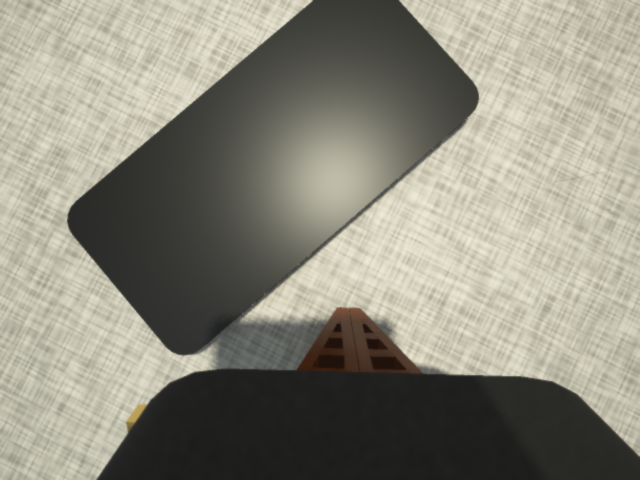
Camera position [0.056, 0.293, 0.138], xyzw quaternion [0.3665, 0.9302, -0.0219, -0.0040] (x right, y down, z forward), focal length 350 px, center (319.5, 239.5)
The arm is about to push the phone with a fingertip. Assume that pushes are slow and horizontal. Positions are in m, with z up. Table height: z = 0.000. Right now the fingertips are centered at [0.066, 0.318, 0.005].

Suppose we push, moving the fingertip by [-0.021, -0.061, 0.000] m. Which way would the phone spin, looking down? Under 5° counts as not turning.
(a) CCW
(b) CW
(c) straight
c

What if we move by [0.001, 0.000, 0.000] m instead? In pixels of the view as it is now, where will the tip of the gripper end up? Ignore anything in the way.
[346, 325]
